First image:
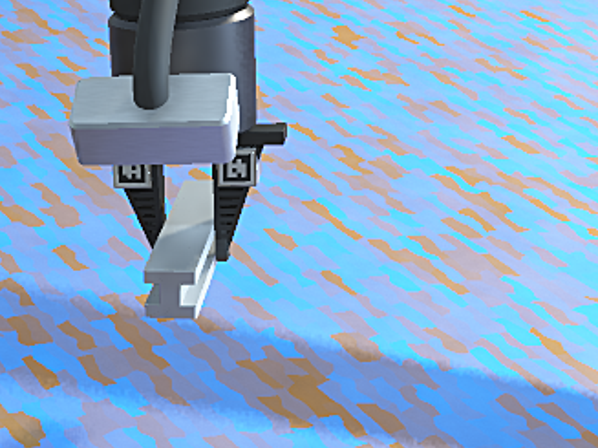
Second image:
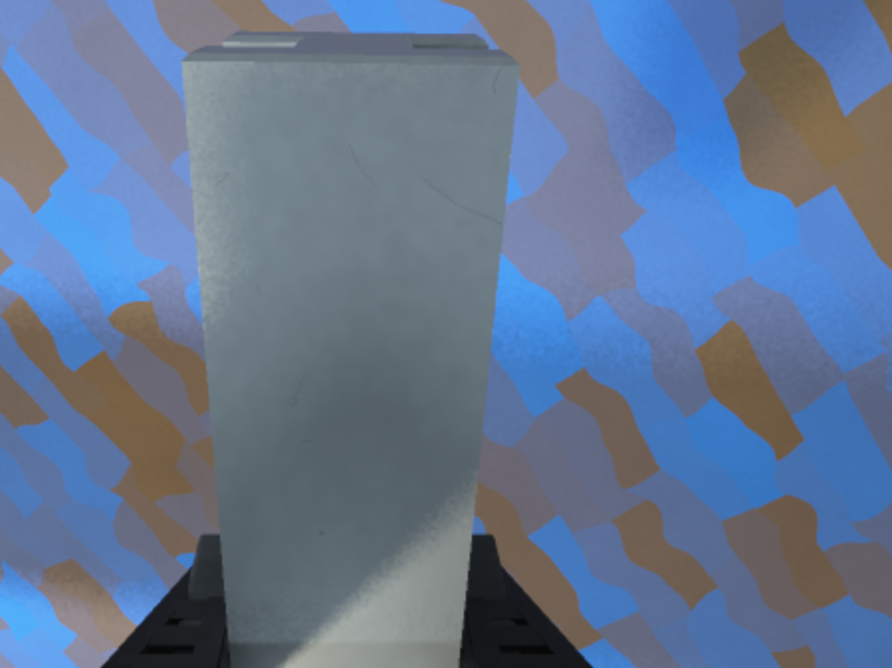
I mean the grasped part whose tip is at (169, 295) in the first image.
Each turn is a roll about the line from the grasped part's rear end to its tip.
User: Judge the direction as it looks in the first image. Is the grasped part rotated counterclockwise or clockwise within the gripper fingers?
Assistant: Clockwise

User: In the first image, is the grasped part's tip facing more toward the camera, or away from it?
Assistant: Toward

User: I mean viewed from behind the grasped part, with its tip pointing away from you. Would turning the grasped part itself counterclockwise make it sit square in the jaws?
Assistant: No
